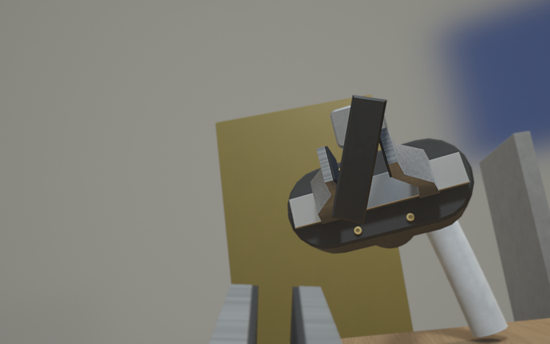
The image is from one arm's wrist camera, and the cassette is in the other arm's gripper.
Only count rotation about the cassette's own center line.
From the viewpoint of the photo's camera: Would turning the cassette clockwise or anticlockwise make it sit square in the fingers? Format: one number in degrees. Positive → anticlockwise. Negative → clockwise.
27

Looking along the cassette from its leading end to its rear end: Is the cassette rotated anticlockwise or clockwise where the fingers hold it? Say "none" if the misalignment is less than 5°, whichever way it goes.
clockwise

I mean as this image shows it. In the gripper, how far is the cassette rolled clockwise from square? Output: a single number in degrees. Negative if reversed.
27
